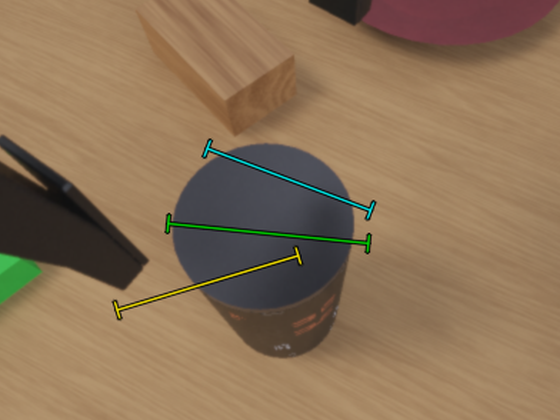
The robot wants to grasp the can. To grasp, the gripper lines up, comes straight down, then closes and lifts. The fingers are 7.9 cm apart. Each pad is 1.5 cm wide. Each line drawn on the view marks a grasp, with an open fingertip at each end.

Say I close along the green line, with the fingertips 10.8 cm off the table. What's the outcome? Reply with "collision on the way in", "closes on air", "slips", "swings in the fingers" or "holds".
holds
